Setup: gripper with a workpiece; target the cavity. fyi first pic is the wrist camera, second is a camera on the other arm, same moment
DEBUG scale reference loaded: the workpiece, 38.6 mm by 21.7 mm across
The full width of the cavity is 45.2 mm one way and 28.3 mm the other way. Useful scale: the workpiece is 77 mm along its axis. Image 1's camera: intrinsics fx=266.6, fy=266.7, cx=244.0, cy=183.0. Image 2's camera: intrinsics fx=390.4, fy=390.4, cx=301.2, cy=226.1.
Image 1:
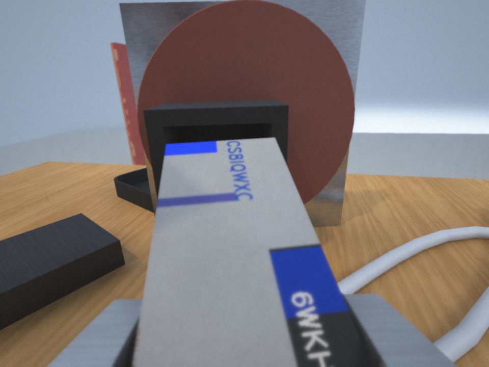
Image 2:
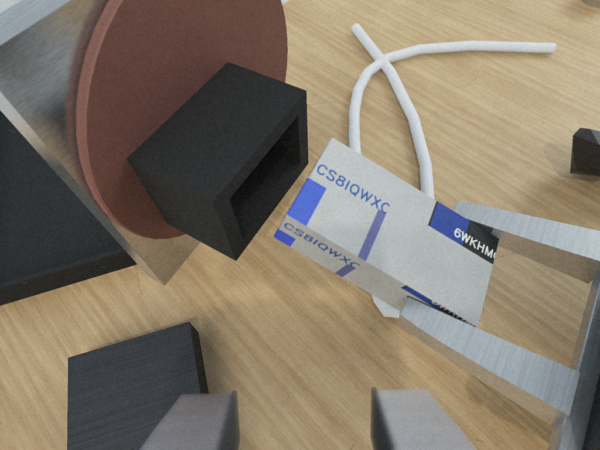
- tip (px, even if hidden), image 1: x=222, y=164
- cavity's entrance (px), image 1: x=219, y=158
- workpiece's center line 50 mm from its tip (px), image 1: x=238, y=287
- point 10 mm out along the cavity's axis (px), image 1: x=218, y=164
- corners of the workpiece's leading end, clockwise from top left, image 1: x=167, y=144, x=273, y=138, x=268, y=181, x=176, y=188
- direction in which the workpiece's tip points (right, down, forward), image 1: [-0.14, -0.65, 0.75]
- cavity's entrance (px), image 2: x=270, y=178
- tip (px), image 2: x=302, y=187
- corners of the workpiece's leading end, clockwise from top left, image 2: x=330, y=138, x=287, y=214, x=273, y=235, x=314, y=165
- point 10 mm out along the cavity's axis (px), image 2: x=291, y=188
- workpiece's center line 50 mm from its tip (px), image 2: x=412, y=252
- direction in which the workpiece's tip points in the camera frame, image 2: [-0.86, -0.51, -0.06]
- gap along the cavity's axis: 14 mm
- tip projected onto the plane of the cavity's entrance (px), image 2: x=272, y=173
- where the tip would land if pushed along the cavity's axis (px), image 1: x=223, y=155
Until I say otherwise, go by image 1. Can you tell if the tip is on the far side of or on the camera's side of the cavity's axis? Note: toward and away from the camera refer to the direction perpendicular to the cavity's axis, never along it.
camera's side
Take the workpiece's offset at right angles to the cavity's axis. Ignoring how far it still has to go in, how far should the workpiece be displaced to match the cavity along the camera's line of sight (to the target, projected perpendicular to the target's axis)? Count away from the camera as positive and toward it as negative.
+1 mm
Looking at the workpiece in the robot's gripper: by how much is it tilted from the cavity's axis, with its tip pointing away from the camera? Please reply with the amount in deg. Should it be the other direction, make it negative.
-19
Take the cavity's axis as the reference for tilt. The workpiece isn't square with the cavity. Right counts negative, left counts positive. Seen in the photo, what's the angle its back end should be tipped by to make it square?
9°
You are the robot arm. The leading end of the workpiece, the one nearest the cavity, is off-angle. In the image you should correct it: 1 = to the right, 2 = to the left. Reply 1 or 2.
1
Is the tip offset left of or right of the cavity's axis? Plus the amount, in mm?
right, 2 mm
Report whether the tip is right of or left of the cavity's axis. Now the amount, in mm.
right, 2 mm
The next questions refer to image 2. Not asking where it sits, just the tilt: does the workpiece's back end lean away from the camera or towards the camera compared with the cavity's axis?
away
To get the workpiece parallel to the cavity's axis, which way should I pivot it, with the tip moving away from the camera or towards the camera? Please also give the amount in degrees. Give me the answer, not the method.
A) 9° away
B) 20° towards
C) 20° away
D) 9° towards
C
